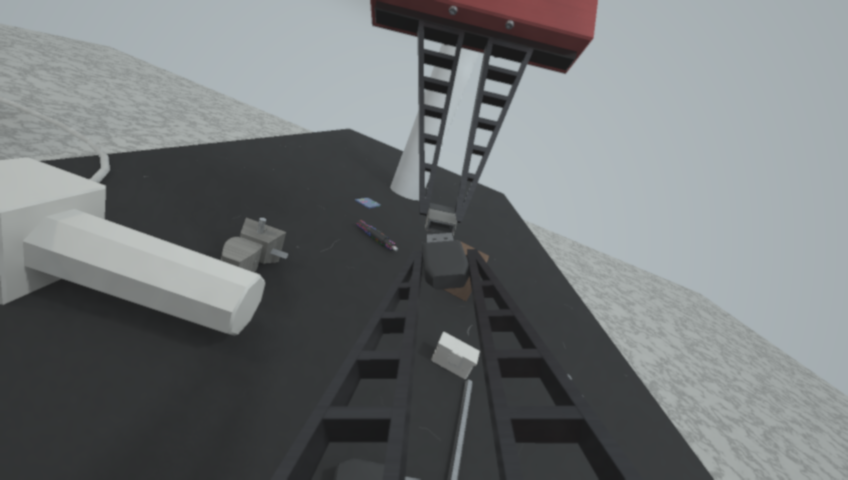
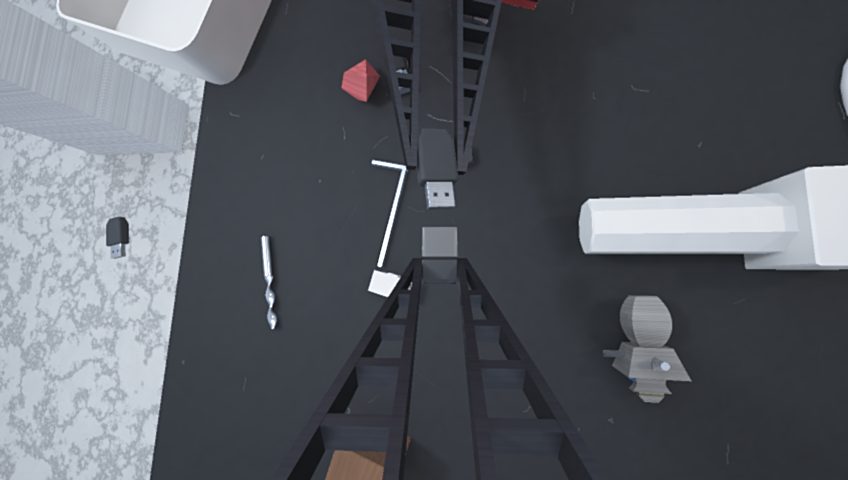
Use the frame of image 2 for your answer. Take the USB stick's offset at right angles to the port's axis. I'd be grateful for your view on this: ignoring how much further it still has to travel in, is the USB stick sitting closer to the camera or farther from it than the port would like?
farther
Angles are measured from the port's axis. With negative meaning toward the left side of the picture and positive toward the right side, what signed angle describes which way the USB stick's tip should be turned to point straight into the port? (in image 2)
-6°
